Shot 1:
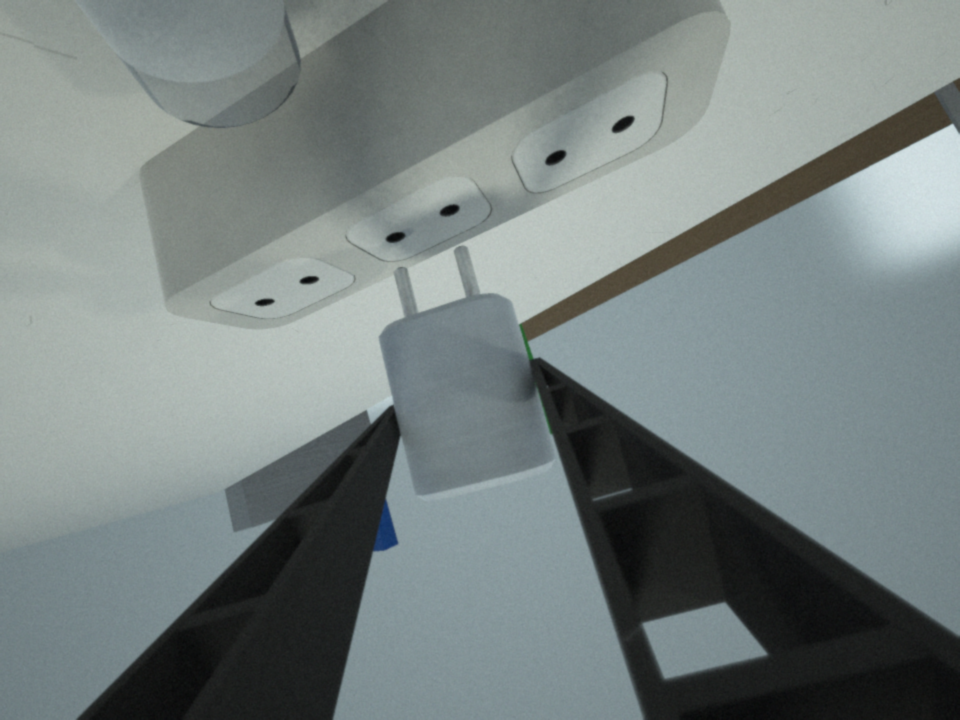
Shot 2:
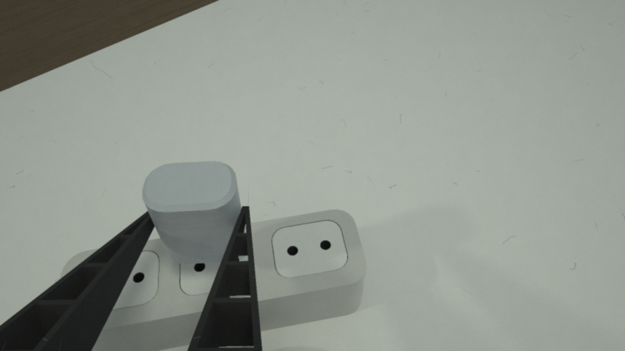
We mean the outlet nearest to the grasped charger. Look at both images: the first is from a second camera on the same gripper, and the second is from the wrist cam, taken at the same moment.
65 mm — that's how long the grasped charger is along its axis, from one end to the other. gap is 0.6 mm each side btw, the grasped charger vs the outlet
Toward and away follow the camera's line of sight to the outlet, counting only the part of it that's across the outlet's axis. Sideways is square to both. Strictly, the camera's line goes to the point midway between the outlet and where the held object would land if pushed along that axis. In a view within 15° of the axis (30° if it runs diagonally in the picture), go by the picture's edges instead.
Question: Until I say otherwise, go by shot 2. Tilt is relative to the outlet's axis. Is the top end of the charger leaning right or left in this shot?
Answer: Right.
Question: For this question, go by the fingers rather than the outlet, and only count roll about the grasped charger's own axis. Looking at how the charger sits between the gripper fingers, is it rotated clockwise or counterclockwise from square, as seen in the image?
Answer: Counterclockwise
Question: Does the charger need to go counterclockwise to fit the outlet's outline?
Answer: Yes
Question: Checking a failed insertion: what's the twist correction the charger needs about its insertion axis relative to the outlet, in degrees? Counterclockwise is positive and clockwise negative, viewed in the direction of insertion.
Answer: 5°
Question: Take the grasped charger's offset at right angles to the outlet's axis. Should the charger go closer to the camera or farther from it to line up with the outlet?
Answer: Farther
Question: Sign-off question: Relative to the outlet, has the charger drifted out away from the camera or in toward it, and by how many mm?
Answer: In toward the camera, 3.2 mm
